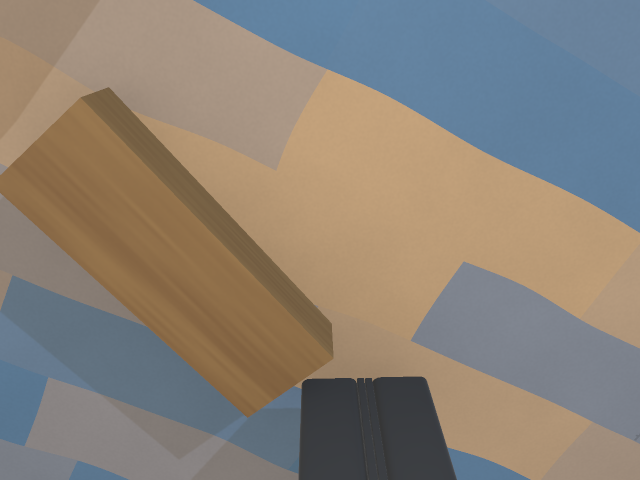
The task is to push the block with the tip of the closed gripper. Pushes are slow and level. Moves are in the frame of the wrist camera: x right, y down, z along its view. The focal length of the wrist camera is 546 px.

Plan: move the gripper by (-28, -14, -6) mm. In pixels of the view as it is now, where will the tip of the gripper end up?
(248, 359)

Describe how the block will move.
It slides, and turns clockwise by about 15° (seen from above).

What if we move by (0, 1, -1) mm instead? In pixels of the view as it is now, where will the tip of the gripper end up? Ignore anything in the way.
(364, 417)

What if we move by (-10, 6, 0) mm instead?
(321, 436)
